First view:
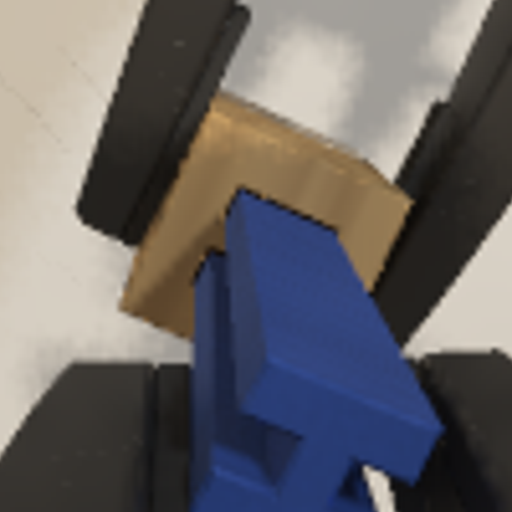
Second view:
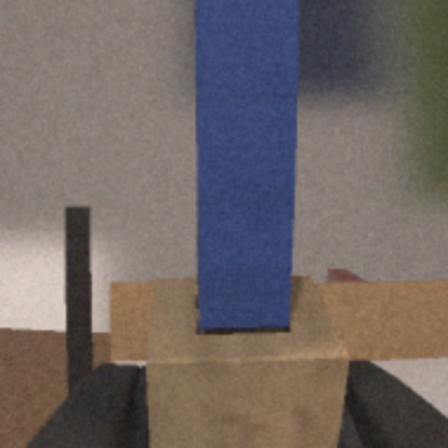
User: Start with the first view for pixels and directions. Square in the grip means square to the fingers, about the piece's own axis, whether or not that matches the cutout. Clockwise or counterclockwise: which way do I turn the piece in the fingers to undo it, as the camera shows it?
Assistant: counterclockwise
